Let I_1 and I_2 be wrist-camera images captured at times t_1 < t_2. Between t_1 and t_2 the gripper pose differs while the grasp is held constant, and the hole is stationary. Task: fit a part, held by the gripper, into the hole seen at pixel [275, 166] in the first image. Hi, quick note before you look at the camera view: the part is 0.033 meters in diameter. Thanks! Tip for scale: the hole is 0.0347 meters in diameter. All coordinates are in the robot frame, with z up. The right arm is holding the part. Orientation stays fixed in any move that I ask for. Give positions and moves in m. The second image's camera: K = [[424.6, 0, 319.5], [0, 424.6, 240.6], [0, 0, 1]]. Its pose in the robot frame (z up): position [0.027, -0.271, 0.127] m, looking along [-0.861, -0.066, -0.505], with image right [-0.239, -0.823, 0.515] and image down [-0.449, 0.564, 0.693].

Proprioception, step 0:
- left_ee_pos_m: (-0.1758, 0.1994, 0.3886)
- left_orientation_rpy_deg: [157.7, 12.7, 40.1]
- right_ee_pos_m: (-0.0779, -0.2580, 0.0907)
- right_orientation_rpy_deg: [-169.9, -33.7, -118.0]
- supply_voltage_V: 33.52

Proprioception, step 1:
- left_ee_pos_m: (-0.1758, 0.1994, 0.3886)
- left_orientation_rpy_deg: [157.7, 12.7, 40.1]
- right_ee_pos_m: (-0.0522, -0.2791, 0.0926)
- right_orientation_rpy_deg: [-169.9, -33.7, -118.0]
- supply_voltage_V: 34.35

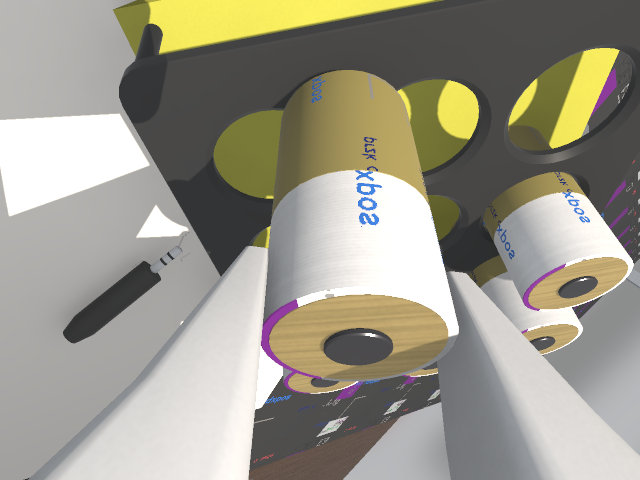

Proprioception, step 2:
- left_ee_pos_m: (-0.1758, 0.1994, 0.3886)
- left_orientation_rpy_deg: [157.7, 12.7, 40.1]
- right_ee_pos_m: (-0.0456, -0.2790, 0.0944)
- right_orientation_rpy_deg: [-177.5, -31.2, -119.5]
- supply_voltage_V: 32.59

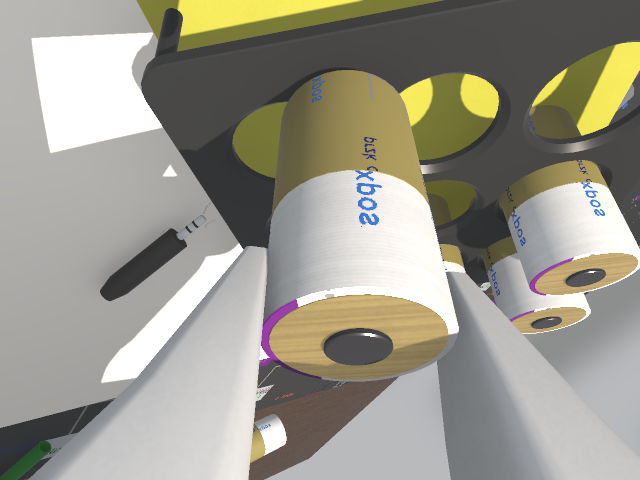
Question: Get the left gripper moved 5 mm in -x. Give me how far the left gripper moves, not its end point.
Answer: (-0.0050, 0.0000, 0.0000)
